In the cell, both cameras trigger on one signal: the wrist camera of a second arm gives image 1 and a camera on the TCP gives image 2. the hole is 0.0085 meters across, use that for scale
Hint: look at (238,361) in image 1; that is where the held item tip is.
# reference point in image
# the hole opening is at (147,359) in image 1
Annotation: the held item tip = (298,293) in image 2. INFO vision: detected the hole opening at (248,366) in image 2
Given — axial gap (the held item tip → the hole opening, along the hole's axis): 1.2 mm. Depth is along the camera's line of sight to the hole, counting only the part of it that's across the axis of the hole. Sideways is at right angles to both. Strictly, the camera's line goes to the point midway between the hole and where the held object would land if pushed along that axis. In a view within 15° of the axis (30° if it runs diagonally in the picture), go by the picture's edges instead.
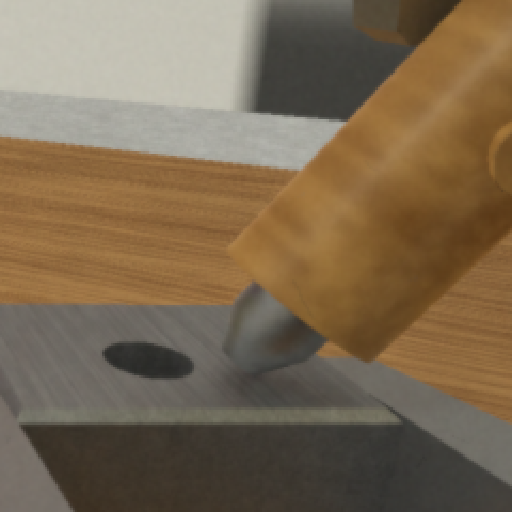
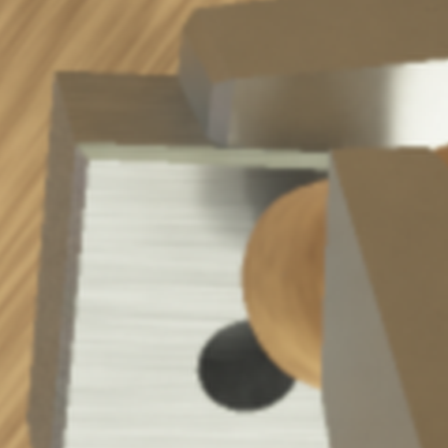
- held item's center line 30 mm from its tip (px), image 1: (488,112)
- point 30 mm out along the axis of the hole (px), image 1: (185,55)
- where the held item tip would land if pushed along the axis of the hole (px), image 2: (294,285)
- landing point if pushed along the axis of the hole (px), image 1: (236,373)
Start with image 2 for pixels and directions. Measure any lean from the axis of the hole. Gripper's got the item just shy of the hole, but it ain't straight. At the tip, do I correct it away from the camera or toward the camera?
Toward
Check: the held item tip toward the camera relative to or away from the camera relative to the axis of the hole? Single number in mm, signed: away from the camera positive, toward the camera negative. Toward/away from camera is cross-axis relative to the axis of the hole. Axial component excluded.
-5.2
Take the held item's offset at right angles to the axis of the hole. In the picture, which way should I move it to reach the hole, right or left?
left
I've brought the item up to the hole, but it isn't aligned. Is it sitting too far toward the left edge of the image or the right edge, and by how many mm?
The right edge, 6.0 mm
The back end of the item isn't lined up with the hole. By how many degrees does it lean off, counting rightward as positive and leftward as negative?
+21.3°
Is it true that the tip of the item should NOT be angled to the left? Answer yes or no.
yes
